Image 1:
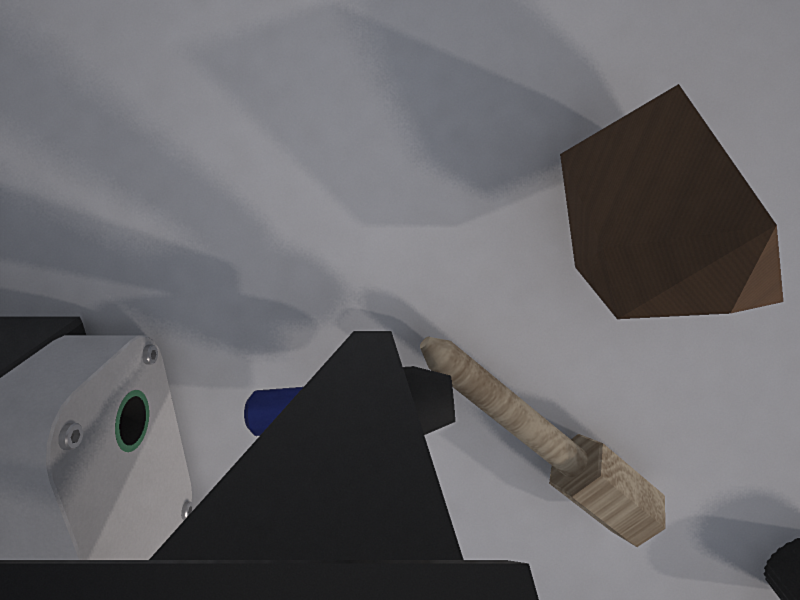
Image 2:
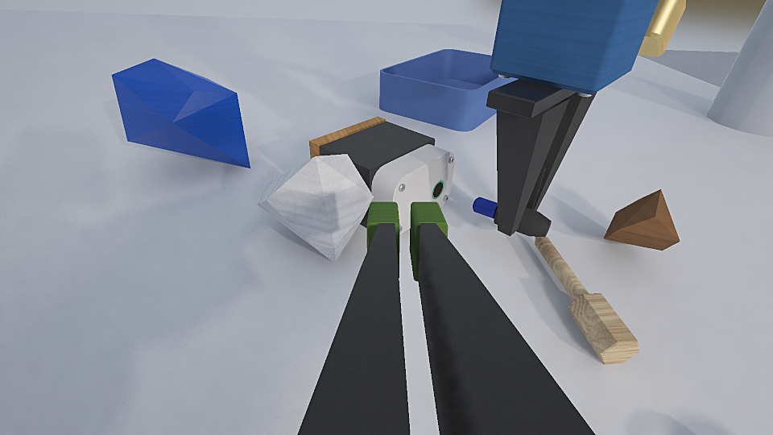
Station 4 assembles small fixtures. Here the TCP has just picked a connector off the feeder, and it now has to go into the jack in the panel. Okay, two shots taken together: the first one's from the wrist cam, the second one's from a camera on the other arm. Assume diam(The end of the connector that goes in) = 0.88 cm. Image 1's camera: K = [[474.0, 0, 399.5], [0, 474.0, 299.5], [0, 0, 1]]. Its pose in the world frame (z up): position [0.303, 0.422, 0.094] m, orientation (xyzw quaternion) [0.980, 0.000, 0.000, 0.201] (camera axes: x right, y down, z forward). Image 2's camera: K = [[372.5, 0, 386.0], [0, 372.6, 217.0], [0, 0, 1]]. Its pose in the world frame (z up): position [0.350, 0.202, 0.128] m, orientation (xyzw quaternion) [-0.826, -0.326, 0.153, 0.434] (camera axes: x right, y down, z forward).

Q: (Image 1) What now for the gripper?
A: Tilt the connector's tail end 4.0° toward the bottom of the picture and 4.9° away from the viewer, pivoting on its tip. Shift the connector 1 mm toward the bottom of the picture and 1 mm away from the viewer. Then push it straight in.
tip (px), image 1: (250, 413)
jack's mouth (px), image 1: (133, 420)
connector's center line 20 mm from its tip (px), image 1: (351, 406)
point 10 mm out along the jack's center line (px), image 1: (183, 420)
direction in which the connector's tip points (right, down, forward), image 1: [-0.99, 0.09, 0.07]
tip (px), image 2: (474, 203)
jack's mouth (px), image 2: (438, 189)
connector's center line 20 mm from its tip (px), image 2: (510, 215)
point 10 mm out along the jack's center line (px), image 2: (452, 196)
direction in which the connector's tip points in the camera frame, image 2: [-0.81, -0.34, 0.48]
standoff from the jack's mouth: 24 mm
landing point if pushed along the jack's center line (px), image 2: (440, 188)
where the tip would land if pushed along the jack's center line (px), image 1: (130, 413)

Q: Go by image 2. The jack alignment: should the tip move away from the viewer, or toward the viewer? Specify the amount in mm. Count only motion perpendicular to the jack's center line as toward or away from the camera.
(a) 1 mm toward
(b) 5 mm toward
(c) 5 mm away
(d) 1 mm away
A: a

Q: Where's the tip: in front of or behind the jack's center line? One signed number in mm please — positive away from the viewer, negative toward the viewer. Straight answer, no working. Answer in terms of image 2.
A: 1
